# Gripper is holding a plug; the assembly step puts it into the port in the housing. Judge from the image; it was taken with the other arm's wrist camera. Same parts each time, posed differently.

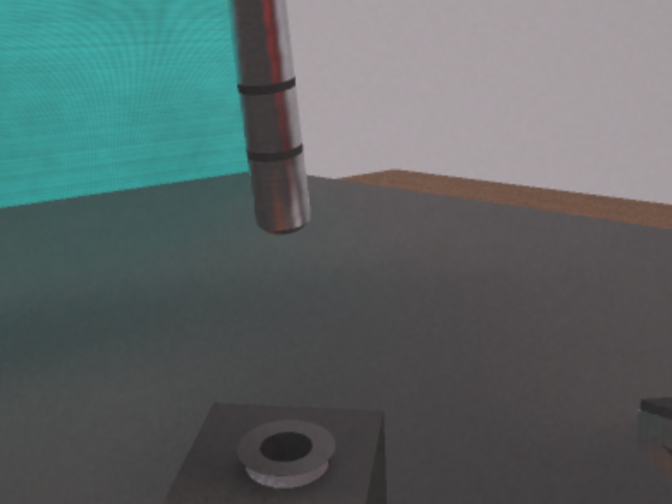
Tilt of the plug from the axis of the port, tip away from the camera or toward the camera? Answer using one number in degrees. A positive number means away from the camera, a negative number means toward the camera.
1
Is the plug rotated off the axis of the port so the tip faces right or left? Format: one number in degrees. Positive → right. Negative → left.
3
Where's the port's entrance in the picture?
[286, 446]
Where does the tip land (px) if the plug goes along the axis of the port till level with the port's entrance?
[300, 445]

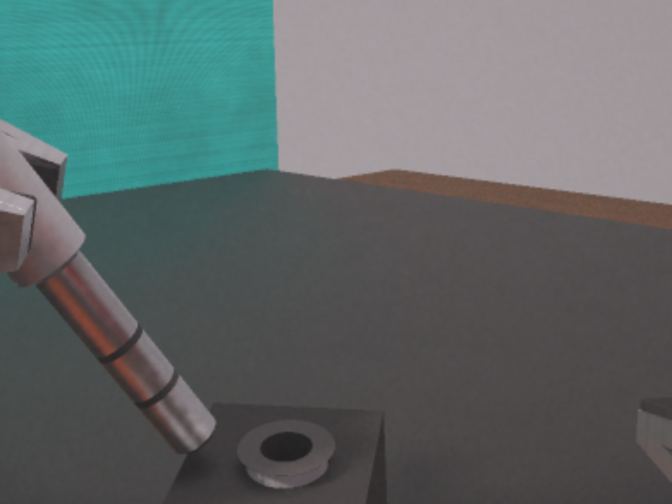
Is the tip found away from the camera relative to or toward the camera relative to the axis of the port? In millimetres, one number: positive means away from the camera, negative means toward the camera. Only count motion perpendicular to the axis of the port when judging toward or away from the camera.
1.8
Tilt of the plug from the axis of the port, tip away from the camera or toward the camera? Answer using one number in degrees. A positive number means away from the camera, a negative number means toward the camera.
1
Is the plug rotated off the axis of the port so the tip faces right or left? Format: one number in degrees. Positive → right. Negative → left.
29
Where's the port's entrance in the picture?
[286, 446]
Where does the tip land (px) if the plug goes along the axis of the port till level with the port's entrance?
[199, 448]

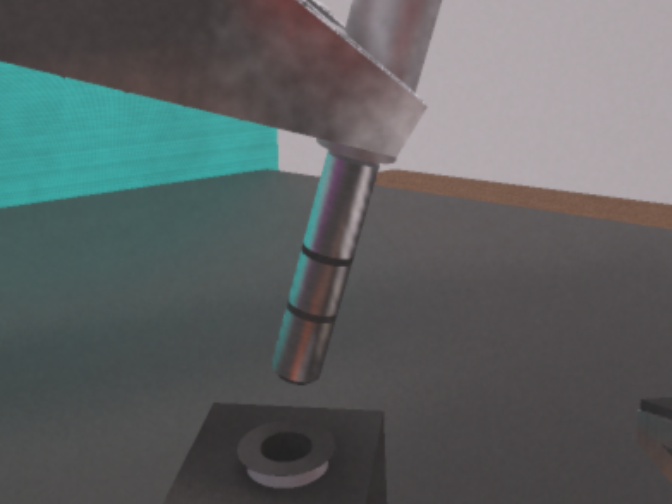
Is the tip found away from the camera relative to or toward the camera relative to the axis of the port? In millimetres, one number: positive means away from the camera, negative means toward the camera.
3.1
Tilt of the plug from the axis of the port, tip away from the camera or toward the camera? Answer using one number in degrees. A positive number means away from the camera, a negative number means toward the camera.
-2
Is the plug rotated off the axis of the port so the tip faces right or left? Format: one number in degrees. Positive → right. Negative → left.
-18
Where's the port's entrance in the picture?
[286, 446]
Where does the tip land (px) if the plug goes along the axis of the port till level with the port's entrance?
[297, 432]

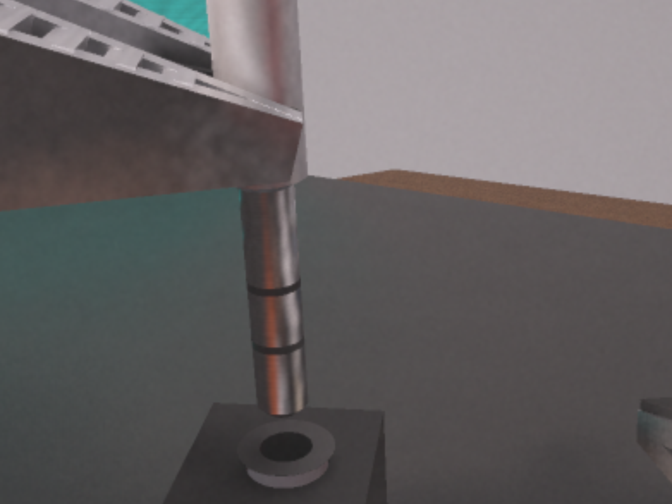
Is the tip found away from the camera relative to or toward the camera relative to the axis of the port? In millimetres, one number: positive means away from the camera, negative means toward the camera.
0.0
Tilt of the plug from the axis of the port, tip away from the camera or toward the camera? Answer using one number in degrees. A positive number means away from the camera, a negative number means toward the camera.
0
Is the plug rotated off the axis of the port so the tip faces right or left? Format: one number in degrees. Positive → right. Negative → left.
0
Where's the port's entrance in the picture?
[286, 446]
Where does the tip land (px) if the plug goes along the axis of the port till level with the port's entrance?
[286, 446]

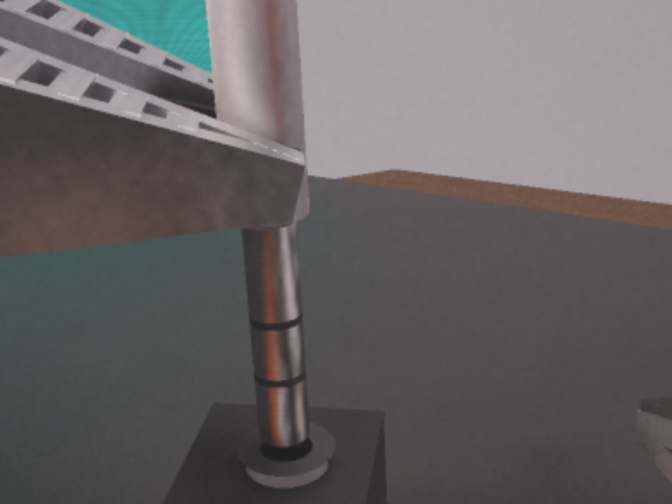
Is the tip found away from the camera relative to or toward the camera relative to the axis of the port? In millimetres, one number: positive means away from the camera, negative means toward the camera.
0.0
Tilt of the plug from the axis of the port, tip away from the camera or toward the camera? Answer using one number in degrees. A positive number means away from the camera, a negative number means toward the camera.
0
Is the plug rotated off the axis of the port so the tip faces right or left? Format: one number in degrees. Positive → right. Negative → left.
0
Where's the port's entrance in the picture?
[286, 446]
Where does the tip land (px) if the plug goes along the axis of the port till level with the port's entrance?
[285, 447]

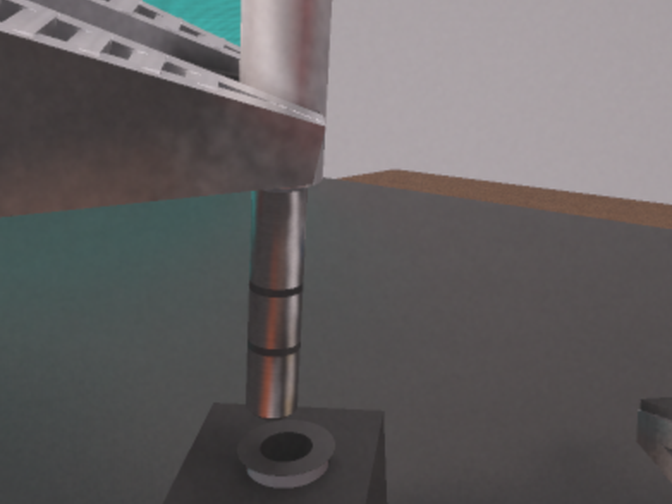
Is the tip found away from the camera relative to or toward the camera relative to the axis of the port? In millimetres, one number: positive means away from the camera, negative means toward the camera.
-0.8
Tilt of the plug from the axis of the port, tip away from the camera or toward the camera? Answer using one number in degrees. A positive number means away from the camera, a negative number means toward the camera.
-1
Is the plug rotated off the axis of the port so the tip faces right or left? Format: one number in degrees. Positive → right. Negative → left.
-6
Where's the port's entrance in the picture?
[286, 446]
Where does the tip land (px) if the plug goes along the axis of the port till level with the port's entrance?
[274, 451]

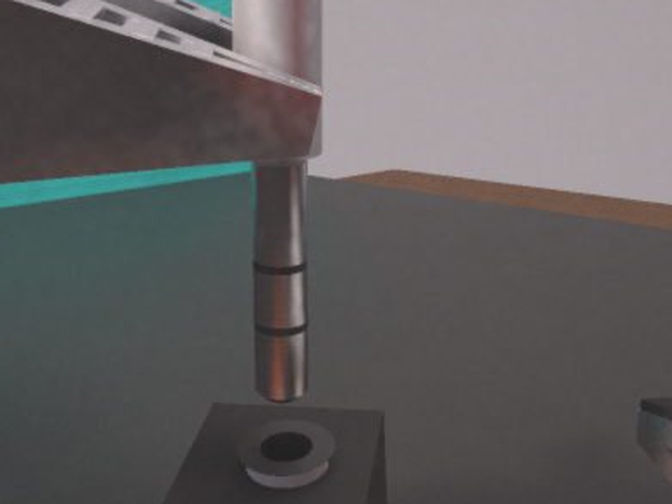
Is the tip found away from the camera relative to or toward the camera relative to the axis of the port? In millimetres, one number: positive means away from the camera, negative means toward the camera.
-1.8
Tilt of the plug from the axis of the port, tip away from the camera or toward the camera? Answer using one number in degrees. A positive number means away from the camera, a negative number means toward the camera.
-2
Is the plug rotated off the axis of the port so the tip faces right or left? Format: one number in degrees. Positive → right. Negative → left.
-3
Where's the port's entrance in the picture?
[286, 446]
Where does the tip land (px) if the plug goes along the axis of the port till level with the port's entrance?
[286, 455]

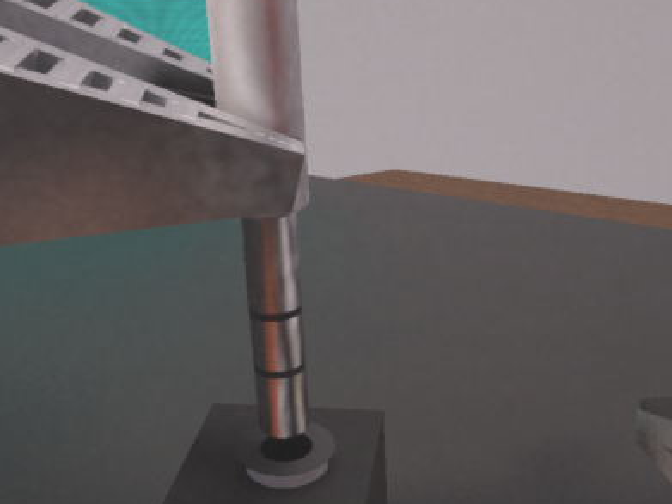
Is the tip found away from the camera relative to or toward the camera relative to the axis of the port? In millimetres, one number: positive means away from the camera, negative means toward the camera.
0.0
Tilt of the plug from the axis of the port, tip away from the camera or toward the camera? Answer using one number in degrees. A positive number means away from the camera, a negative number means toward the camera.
0
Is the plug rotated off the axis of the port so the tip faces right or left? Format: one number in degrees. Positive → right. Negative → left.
0
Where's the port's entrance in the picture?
[286, 446]
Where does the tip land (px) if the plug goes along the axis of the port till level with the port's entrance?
[286, 446]
